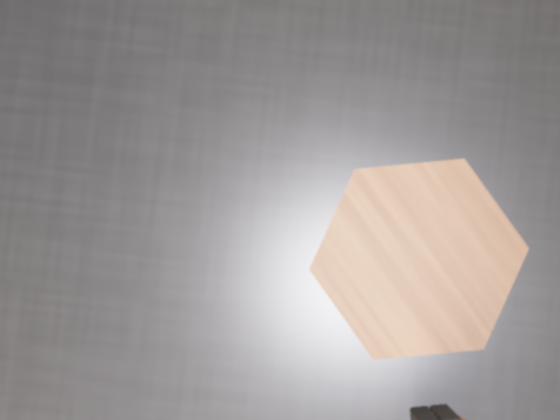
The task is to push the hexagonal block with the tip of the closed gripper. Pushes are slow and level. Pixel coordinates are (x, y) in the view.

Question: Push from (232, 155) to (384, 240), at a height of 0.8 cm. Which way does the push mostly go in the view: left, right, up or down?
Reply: right

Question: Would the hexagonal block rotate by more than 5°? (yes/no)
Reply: no
